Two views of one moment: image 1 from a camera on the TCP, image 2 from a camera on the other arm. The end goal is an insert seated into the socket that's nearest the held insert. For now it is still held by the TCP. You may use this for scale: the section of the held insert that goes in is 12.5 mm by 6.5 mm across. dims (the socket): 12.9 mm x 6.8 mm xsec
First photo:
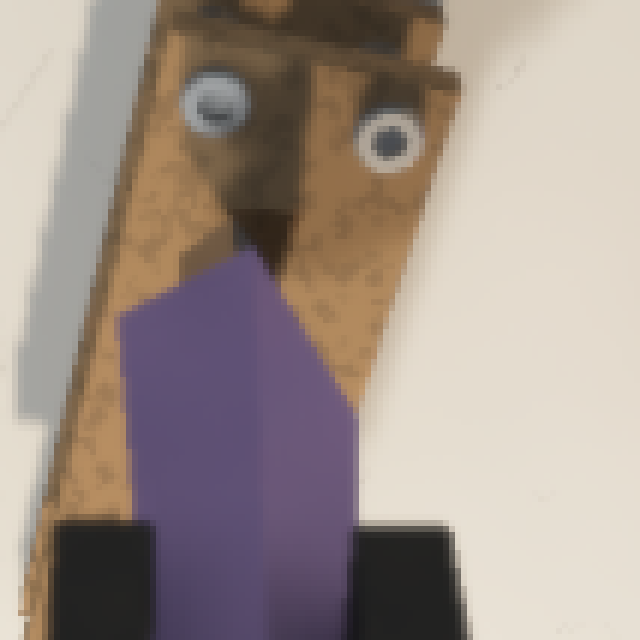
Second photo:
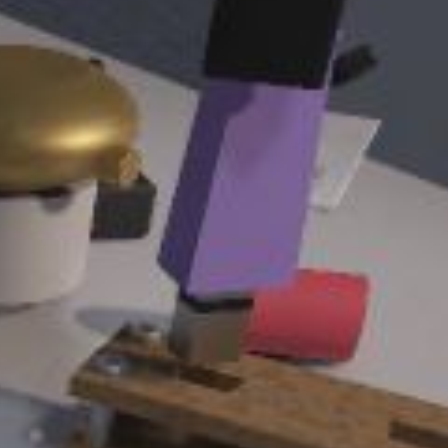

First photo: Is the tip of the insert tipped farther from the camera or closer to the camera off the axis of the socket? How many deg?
0 deg

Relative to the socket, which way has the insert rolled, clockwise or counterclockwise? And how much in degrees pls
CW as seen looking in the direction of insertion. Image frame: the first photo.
Counterclockwise, 43 deg

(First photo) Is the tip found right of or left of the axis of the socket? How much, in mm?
Left, 2 mm
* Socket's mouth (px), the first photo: (251, 263)
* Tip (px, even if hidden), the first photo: (235, 280)
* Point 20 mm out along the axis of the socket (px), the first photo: (257, 374)
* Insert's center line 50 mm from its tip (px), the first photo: (248, 611)
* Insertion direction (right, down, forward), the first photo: [0.00, -0.59, 0.81]
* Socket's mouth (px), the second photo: (207, 377)
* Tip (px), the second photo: (205, 355)
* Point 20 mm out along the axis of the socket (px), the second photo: (230, 273)
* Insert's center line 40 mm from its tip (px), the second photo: (255, 127)
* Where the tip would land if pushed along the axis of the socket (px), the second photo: (200, 380)
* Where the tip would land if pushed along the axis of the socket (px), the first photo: (234, 254)
